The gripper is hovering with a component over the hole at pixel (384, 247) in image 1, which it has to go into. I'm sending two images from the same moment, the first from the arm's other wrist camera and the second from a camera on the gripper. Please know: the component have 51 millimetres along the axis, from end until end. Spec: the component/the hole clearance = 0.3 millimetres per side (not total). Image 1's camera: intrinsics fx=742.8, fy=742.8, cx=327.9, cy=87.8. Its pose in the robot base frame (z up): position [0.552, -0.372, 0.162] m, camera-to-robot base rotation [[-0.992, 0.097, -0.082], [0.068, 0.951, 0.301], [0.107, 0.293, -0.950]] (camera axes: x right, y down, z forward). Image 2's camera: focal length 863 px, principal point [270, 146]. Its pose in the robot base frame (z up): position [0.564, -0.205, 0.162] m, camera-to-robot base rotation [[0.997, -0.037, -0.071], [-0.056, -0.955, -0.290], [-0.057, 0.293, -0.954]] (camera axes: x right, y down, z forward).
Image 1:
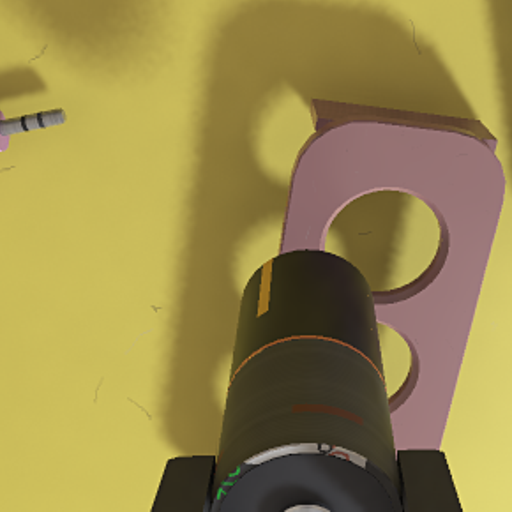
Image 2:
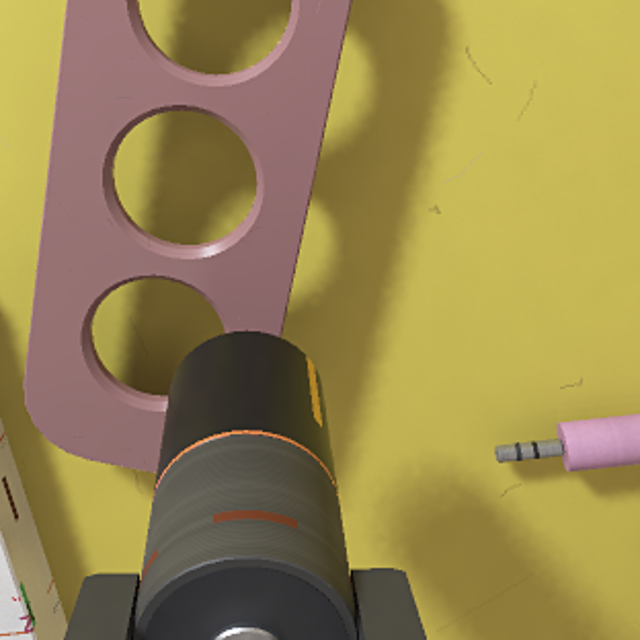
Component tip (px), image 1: [307, 307]
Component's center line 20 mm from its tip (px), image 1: [307, 374]
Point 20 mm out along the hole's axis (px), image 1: [403, 297]
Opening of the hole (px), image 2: [156, 345]
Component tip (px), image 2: [246, 398]
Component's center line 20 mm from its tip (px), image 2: [246, 476]
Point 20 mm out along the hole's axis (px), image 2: [134, 406]
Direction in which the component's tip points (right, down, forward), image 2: [-0.03, -0.29, 0.96]
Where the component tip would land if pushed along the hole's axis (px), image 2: [254, 341]
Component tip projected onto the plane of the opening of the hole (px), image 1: [300, 258]
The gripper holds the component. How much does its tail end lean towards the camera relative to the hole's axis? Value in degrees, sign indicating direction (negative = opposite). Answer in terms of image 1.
1
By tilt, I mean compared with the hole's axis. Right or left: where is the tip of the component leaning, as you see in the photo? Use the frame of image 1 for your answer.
right
